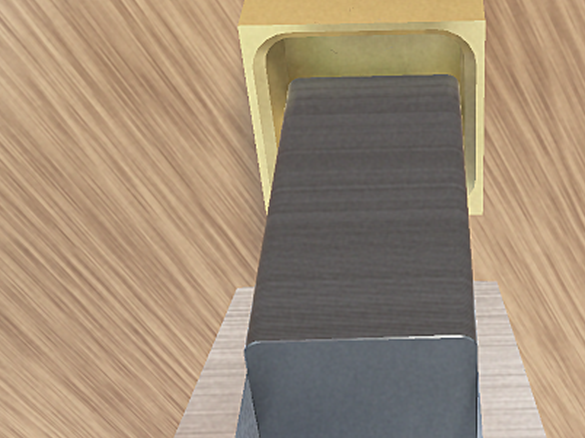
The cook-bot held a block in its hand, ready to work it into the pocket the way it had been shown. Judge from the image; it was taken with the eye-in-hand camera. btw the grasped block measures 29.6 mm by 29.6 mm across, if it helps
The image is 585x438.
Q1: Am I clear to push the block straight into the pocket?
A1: Yes. It's lined up and straight, so guide it straight in.
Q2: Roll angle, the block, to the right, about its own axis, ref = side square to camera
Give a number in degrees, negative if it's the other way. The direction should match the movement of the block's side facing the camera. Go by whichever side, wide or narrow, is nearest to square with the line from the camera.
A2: -5
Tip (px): (377, 146)
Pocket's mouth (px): (368, 126)
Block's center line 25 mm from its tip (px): (374, 233)
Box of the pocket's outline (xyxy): [260, 38, 465, 205]
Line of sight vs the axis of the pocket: 34 deg
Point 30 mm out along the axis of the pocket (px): (363, 228)
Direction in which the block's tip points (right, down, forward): [-0.03, -0.63, 0.77]
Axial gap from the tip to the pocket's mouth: 6.9 mm
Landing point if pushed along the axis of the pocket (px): (378, 125)
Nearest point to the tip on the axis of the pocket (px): (367, 147)
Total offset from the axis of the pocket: 1.9 mm
